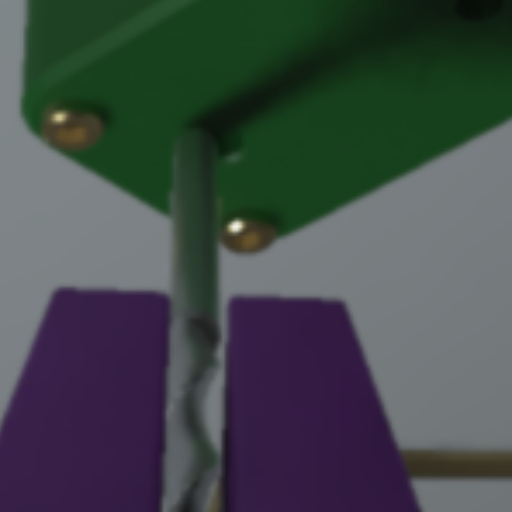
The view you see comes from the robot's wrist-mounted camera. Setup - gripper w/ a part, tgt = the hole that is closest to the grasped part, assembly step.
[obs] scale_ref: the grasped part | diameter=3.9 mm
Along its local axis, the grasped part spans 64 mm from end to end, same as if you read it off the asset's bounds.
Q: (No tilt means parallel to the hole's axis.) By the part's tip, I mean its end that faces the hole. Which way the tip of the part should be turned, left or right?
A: It should be turned to the left.
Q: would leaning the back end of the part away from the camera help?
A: yes
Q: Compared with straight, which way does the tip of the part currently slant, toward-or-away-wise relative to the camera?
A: Away from the camera
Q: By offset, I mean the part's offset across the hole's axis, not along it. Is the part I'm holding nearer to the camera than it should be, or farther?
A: It's nearer than it should be.
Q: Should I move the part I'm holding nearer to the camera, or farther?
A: I should move it farther.
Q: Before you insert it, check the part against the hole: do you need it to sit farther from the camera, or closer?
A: Farther
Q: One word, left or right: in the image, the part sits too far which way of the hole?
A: left
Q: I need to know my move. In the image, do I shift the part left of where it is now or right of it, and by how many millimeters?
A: Right of it, 2.4 mm
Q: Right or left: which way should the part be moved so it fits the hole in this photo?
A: right
